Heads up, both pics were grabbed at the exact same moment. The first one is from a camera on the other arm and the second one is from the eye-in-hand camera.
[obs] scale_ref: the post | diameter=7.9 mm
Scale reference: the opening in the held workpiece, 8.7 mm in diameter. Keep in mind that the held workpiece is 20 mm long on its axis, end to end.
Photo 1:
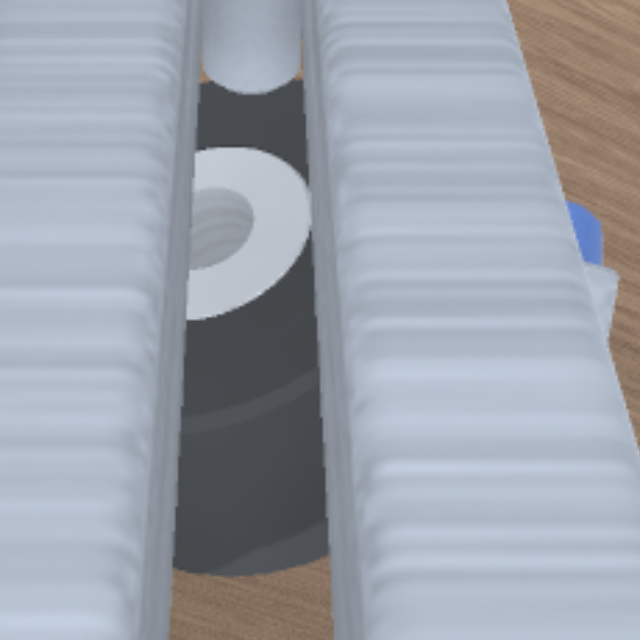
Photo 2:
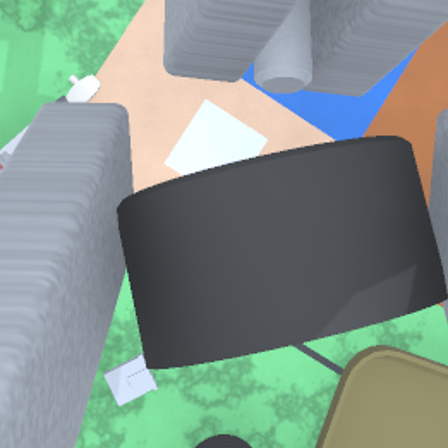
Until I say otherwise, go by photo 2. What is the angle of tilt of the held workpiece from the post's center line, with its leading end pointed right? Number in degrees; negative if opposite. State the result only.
-12

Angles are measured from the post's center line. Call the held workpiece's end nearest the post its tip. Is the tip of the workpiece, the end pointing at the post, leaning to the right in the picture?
No

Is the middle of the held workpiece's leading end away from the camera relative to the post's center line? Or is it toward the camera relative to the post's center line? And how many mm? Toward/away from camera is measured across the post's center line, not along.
Toward, 3.9 mm

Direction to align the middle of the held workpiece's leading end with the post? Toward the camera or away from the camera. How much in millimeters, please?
Away, 3.9 mm

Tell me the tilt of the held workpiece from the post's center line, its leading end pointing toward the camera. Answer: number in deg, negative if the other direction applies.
11

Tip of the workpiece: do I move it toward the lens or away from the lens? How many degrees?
Away from the lens, 11°

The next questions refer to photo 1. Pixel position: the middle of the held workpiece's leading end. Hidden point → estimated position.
[203, 227]

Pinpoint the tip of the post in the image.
[251, 73]

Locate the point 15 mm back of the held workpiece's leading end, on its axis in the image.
[249, 341]

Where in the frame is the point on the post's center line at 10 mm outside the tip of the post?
[251, 172]

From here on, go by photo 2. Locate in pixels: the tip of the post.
[283, 85]

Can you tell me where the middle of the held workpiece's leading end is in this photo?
[263, 173]

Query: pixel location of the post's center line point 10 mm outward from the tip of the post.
[285, 156]

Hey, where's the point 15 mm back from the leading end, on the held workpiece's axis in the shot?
[290, 292]

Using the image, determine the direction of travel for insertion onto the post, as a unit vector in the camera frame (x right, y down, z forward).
[-0.03, -0.94, 0.35]

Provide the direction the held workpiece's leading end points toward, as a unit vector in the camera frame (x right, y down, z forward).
[-0.22, -0.96, 0.15]

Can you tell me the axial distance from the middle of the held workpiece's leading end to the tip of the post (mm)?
13.5 mm

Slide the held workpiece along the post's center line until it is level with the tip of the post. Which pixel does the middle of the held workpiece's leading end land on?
[261, 74]

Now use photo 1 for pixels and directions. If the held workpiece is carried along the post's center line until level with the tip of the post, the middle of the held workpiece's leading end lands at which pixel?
[201, 93]

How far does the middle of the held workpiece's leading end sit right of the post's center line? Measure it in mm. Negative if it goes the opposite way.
-4.0

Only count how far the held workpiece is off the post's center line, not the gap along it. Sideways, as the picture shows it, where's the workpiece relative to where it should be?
Too far left
